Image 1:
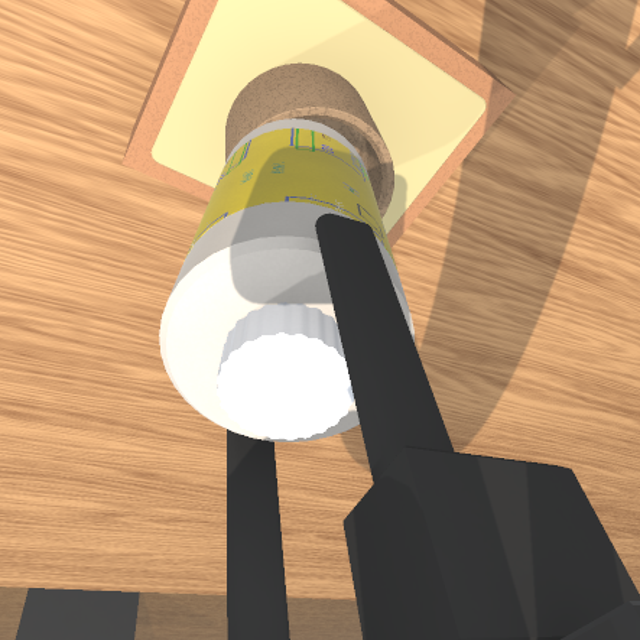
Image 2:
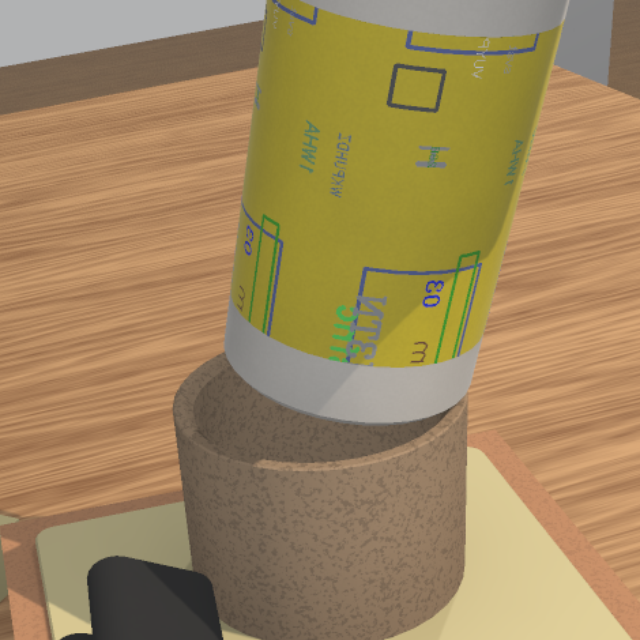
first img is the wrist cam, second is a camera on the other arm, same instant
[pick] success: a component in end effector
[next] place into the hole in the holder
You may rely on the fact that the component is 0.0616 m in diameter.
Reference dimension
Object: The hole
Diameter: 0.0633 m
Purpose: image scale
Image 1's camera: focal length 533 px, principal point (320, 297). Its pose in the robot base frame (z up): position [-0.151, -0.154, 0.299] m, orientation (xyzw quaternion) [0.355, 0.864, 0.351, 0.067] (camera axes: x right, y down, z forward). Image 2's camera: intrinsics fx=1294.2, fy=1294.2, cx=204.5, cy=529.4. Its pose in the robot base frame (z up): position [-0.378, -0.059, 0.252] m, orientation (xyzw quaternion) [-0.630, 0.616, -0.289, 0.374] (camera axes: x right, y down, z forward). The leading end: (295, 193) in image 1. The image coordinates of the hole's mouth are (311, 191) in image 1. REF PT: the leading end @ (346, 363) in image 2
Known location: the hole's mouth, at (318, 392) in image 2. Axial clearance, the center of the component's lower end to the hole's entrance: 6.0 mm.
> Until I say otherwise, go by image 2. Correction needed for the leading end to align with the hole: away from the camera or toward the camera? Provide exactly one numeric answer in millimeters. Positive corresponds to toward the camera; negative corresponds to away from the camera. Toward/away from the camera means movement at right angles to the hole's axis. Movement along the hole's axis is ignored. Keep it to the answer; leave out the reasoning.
3

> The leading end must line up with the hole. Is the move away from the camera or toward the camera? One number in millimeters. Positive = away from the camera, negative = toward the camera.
-3

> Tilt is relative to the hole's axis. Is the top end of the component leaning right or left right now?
Right

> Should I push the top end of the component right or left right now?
Left

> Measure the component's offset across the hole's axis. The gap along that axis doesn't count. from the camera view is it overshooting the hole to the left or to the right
to the right

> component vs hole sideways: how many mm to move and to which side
7 mm, left

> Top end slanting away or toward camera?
toward
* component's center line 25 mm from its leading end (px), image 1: (294, 217)
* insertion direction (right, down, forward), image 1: [-0.13, -0.65, 0.74]
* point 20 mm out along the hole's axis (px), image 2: (314, 319)
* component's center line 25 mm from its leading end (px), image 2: (363, 271)
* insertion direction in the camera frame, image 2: [0.10, 0.83, 0.55]
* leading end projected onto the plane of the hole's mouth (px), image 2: (346, 384)
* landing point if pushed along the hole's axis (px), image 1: (294, 186)

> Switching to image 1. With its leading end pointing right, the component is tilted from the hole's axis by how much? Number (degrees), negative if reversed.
4
